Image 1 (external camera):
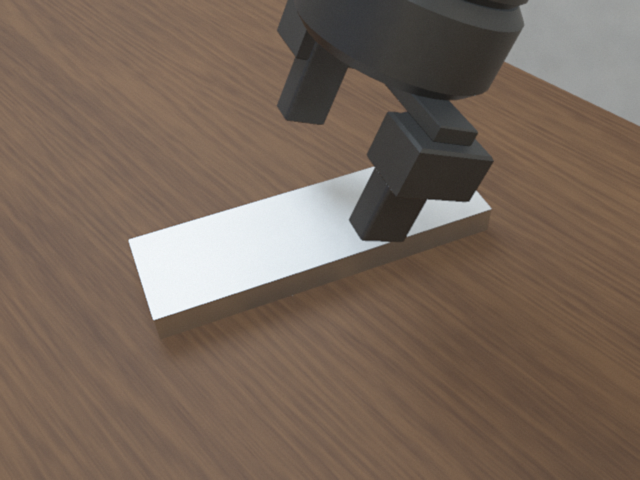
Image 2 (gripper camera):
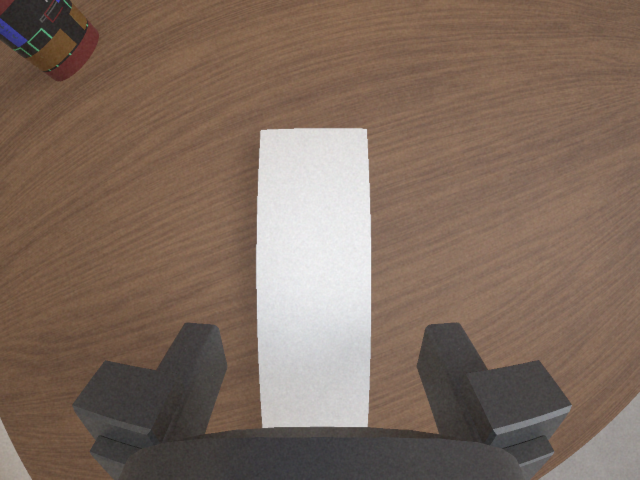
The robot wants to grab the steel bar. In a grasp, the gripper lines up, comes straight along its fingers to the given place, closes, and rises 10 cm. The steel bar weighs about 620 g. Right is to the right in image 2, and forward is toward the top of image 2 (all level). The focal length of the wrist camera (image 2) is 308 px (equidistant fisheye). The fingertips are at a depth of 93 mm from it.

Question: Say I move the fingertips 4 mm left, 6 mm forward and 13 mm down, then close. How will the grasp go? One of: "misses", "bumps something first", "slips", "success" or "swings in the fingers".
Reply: misses

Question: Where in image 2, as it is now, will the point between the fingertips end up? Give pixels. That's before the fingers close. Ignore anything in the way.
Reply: (311, 325)
